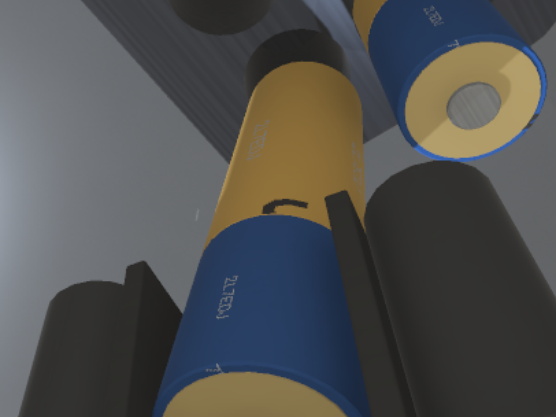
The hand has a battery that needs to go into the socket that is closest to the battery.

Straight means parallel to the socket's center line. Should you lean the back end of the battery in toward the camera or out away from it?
away
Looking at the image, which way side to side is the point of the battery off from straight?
Right
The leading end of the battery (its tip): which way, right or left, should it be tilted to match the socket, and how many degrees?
Left, 8°
